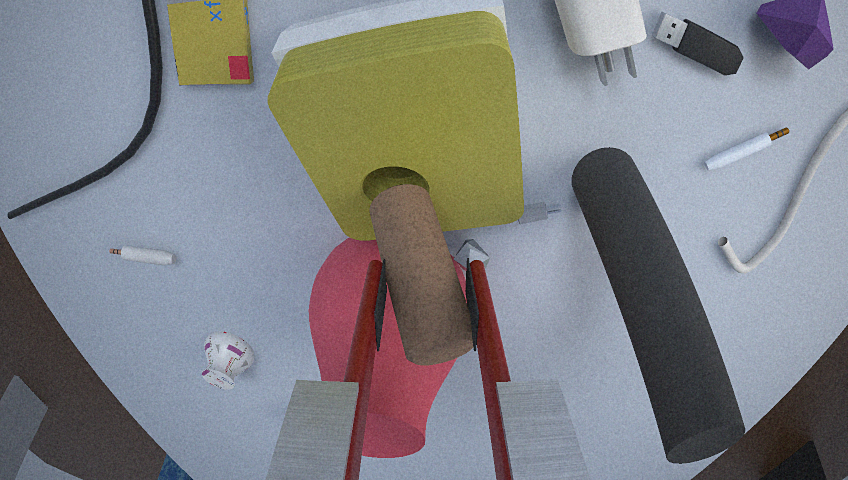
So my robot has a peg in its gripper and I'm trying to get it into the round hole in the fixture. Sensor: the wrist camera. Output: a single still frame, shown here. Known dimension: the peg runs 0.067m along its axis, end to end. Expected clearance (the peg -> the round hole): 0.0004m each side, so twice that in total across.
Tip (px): (399, 202)
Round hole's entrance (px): (394, 190)
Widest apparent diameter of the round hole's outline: 64 px
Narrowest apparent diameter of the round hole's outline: 41 px
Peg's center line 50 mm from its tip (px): (430, 308)
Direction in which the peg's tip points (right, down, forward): [-0.25, -0.81, 0.53]
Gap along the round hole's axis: 2.9 mm
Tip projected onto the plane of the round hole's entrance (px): (399, 196)
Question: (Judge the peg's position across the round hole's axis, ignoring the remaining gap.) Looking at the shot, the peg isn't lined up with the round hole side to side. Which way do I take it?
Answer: Left
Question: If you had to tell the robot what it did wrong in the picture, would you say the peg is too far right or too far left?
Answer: I'd say it's too far right.
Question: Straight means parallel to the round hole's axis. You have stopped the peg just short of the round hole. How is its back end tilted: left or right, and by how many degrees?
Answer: Right, 14.7°
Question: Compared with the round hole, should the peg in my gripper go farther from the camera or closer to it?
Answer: It should go closer to the camera.
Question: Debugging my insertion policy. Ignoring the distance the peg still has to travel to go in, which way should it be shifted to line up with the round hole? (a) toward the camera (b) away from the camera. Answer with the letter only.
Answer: a
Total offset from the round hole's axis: 4.5 mm
